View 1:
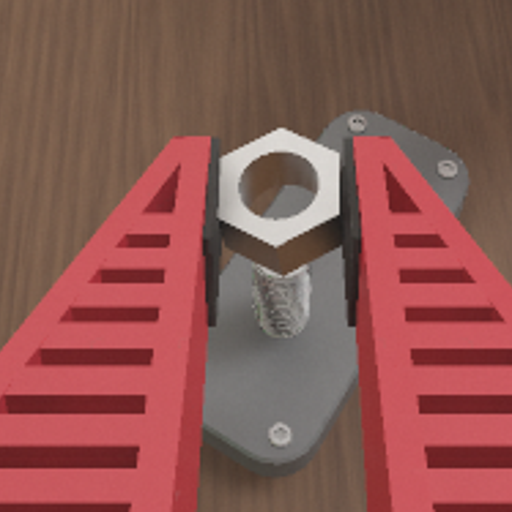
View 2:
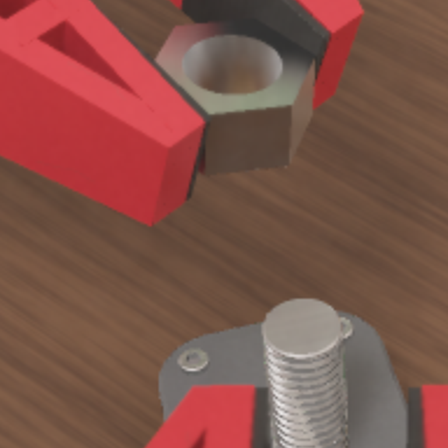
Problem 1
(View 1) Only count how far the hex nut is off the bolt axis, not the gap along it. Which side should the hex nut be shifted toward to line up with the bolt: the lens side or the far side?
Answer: the far side

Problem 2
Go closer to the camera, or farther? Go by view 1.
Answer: Farther.

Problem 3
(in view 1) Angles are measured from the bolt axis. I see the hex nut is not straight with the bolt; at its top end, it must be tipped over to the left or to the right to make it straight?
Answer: It must be tipped to the right.

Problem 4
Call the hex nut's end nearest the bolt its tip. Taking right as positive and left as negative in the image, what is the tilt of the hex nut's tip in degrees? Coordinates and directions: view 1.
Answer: 6°

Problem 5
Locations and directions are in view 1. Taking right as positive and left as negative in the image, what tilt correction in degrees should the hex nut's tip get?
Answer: -6°
